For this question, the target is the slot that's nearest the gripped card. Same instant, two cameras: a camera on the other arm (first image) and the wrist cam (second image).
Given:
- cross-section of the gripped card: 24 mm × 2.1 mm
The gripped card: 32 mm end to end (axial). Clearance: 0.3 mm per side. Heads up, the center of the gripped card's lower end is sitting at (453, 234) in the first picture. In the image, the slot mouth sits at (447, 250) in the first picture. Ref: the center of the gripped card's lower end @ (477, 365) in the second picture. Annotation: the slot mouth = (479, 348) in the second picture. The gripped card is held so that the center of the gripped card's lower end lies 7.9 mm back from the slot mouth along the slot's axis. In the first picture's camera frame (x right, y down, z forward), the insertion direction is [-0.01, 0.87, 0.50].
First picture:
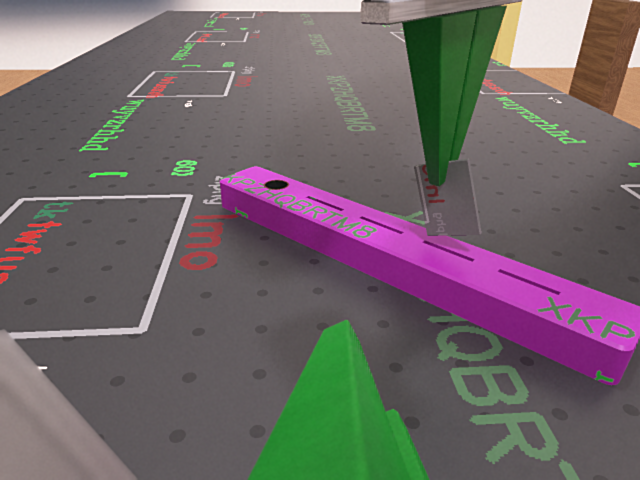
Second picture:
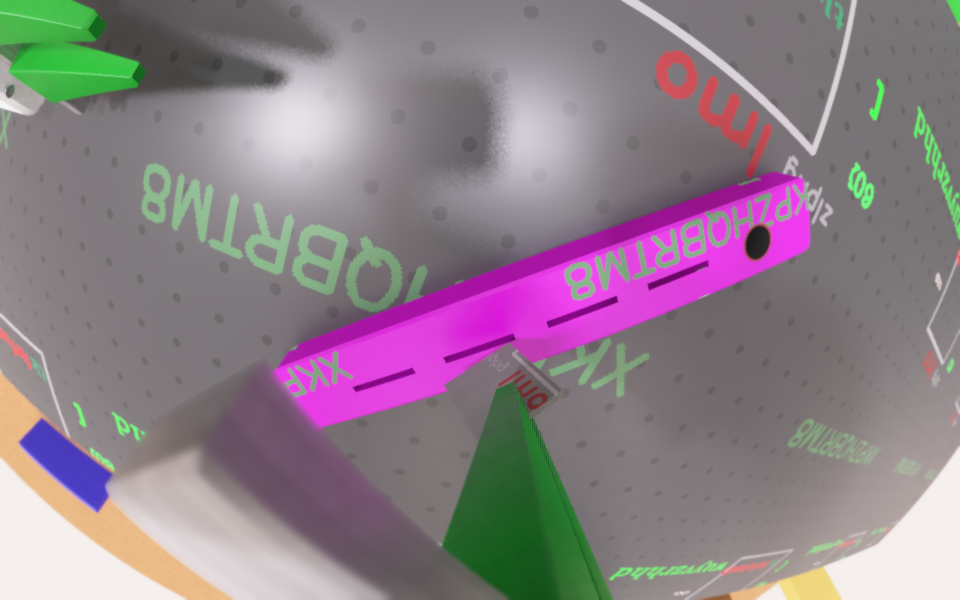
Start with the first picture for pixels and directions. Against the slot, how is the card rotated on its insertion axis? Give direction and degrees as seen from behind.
Anticlockwise 5°
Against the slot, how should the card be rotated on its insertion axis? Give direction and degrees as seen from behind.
Clockwise 5°
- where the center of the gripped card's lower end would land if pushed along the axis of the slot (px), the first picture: (451, 250)
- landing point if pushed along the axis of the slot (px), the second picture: (477, 352)
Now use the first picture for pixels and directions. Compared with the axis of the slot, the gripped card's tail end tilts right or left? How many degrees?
18° left
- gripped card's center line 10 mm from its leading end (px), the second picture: (489, 380)
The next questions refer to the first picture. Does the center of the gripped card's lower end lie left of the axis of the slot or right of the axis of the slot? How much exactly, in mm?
1 mm right
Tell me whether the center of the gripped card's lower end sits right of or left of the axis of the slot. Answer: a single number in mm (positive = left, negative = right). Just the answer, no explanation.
-1
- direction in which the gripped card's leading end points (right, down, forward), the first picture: [0.24, 0.93, 0.27]
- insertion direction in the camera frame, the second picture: [-0.03, -0.40, 0.92]
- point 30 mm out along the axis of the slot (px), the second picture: (482, 408)
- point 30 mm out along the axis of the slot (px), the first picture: (457, 187)
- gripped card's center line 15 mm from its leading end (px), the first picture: (447, 201)
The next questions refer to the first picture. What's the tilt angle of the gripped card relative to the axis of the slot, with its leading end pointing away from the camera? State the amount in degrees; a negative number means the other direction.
-9
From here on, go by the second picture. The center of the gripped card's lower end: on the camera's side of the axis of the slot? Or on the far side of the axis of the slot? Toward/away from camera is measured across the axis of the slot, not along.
far side
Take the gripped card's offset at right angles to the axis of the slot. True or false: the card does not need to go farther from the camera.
True
